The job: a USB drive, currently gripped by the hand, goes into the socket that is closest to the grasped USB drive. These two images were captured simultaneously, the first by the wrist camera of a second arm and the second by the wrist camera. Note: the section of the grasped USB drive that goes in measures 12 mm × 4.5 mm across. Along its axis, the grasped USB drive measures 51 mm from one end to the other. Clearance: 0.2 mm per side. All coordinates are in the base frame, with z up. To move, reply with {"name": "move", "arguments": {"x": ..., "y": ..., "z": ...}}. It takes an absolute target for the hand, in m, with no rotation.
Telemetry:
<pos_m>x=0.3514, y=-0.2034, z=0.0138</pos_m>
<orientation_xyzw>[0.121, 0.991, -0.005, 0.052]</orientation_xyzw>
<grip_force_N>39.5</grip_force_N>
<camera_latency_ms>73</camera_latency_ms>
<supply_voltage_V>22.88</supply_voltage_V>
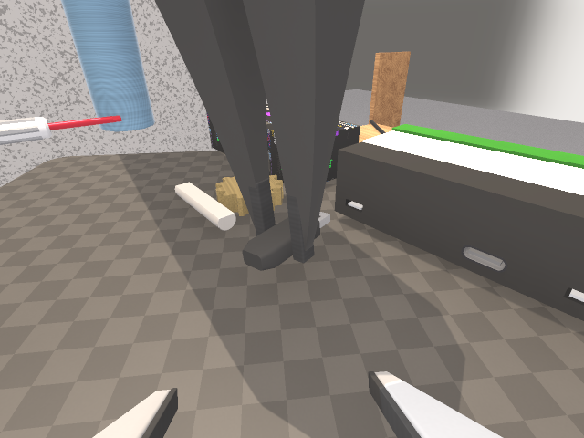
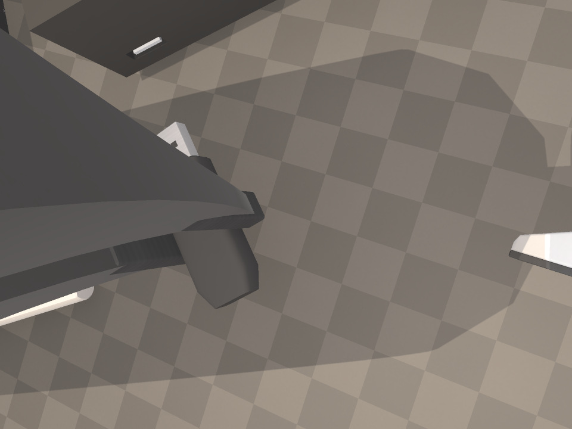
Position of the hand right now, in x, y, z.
x=0.3514, y=-0.2034, z=0.0138
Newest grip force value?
39.5 N
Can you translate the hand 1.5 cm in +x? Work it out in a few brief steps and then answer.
Now at x=0.3514, y=-0.2034, z=0.0138
Move by x=0.0150, y=0.0000, z=0.0000
x: 0.3514 + 0.0150 = 0.3664
y: -0.2034 + 0.0000 = -0.2034
z: 0.0138 + 0.0000 = 0.0138
So: {"name": "move", "arguments": {"x": 0.3664, "y": -0.2034, "z": 0.0138}}
